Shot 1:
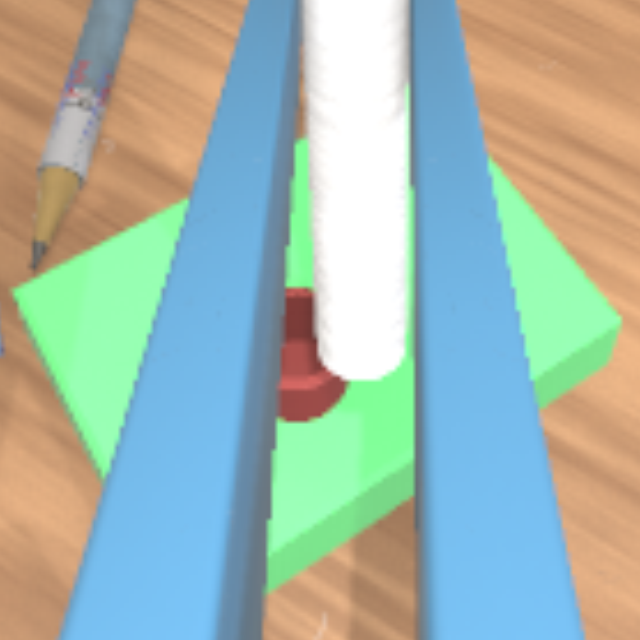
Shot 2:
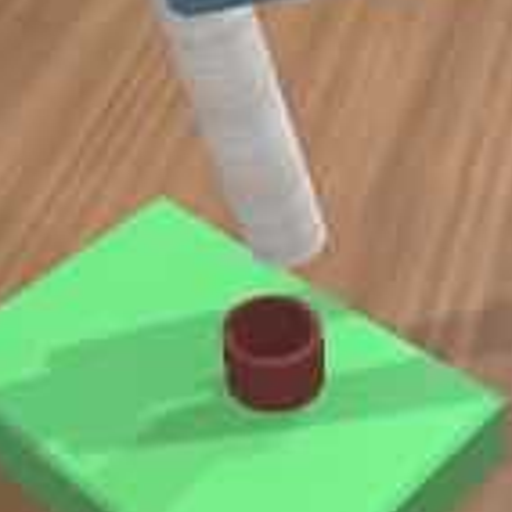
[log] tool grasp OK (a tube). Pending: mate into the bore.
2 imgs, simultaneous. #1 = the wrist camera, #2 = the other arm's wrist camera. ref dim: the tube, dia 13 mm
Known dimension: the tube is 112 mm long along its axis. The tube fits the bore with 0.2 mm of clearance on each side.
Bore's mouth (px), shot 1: x=296, y=336
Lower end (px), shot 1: x=361, y=342
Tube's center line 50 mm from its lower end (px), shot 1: x=356, y=81
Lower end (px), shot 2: x=287, y=239
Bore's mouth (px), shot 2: x=271, y=328
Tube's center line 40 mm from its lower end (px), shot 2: x=222, y=57
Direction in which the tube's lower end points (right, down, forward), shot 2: [0.22, 0.78, 0.59]
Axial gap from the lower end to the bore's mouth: 9.7 mm
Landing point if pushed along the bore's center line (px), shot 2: x=289, y=281
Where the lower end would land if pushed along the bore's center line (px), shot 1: x=360, y=372

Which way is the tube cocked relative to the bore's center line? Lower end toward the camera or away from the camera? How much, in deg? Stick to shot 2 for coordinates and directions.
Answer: Away, 4°

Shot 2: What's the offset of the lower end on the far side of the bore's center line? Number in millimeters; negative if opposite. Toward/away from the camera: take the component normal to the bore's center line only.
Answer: 10.8

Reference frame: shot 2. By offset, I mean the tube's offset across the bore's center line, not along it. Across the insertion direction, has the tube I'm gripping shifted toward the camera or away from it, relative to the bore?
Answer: It has shifted away from the camera.

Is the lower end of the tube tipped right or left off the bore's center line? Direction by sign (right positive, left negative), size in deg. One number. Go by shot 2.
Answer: 12

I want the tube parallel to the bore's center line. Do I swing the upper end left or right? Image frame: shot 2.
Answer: Right

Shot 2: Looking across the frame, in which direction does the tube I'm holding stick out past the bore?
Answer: To the right.

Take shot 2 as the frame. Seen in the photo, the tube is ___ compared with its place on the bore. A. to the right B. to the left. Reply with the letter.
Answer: A

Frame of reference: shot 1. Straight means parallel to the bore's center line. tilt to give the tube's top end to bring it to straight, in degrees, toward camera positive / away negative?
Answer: +12°

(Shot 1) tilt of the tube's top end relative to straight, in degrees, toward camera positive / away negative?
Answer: -12°
